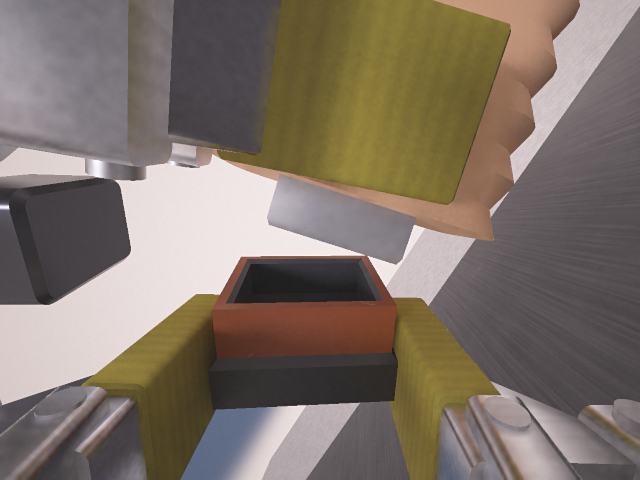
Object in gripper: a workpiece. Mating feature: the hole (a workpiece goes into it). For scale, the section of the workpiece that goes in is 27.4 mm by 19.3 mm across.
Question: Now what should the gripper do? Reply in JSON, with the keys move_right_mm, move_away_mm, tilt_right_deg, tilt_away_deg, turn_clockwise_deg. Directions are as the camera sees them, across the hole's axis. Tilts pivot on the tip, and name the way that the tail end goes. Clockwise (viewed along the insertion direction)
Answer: {"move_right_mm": -5.8, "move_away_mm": -0.3, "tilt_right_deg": -17, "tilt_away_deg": -13, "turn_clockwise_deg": -6}
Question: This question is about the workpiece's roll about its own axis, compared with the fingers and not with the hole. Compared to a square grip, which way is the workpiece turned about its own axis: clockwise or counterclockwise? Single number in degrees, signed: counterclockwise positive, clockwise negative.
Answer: -8.2
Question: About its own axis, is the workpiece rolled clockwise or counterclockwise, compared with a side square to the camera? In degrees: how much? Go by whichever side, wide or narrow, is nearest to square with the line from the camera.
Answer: Counterclockwise, 2.8 deg
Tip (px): [331, 240]
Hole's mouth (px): [305, 276]
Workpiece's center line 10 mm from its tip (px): [345, 198]
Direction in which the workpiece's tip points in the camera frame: [-0.30, 0.95, 0.08]
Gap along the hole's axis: 9.0 mm
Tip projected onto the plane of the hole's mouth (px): [330, 276]
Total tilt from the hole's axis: 20.7 deg
